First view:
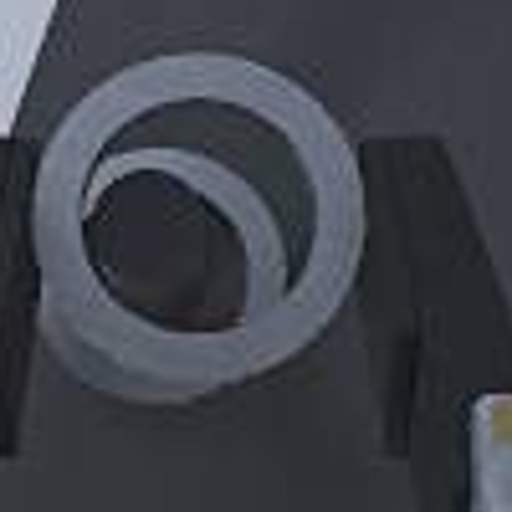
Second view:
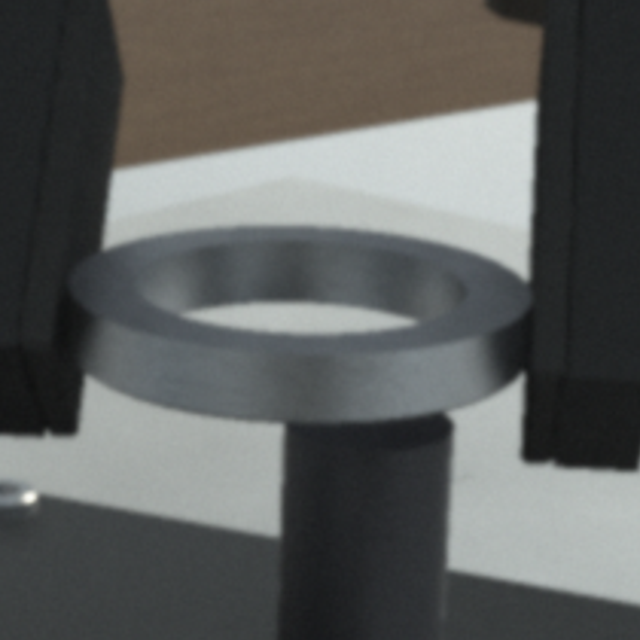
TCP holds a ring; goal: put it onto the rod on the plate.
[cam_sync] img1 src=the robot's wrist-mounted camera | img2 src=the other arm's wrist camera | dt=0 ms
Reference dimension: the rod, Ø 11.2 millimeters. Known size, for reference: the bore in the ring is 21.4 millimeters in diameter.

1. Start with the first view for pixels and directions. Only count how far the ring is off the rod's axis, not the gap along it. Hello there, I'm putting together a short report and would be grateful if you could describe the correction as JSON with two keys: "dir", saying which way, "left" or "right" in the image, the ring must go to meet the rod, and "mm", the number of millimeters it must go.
{"dir": "left", "mm": 5}
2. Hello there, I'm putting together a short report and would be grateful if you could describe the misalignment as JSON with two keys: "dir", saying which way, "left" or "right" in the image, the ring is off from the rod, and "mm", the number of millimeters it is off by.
{"dir": "right", "mm": 5}
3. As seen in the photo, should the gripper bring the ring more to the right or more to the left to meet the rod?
It should bring it more to the left.
